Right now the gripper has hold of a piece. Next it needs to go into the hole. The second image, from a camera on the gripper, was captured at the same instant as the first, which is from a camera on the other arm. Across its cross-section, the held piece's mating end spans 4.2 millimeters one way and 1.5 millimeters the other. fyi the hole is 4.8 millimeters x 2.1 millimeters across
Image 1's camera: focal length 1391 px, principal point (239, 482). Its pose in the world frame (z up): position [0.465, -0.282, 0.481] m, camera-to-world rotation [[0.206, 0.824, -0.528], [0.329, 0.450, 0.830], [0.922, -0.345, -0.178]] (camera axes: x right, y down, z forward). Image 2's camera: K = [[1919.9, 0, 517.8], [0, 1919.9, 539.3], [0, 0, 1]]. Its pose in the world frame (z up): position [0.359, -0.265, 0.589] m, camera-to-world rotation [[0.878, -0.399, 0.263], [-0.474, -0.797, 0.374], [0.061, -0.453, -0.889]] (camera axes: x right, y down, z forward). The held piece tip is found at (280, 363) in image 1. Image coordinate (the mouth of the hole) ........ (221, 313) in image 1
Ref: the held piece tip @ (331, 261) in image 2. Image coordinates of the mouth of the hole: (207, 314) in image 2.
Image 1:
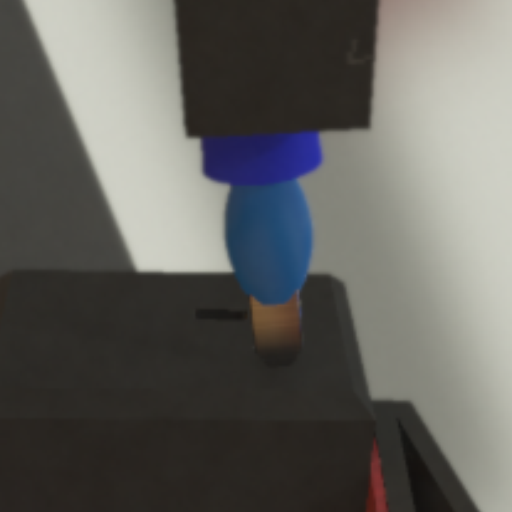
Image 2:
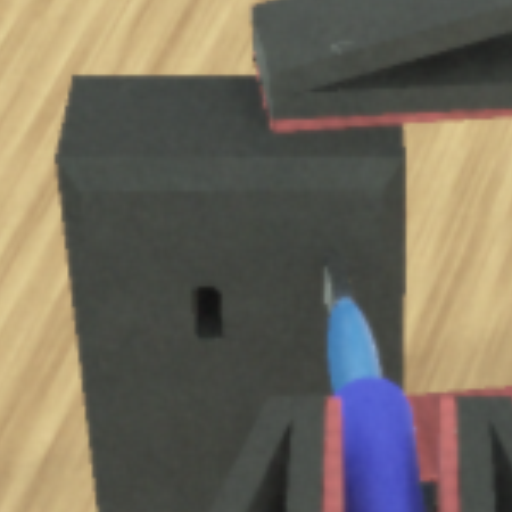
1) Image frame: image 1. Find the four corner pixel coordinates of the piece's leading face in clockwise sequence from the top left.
(267, 362), (292, 359), (293, 365), (268, 367)
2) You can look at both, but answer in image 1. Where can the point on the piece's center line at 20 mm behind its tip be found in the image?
(261, 153)
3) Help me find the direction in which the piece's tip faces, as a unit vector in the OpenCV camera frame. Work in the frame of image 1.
[0.09, 0.75, 0.65]
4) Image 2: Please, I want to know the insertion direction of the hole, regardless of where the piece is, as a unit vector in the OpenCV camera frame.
[-0.09, -0.62, 0.78]
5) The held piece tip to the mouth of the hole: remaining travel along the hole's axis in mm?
0.3 mm
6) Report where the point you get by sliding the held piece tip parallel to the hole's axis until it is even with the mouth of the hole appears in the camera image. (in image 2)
(331, 259)
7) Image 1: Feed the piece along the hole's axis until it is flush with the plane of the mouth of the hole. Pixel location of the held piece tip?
(280, 366)
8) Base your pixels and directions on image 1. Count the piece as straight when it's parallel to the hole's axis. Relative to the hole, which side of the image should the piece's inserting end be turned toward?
Left
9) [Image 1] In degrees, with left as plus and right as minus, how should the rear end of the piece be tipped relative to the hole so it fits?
-7°
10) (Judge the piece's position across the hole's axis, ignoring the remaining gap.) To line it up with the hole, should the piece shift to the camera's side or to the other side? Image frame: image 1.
the other side
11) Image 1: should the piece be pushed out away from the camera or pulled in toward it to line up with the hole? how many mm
pushed out away from the camera, 9.5 mm
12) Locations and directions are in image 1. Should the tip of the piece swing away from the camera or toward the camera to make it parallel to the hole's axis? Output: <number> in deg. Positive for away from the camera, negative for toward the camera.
-7
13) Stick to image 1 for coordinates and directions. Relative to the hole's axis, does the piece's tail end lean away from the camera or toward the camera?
Toward
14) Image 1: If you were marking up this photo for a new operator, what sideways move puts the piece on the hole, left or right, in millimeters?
Left, 5.4 mm
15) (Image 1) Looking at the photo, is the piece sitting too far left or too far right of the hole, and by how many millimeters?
Too far right, 5.4 mm
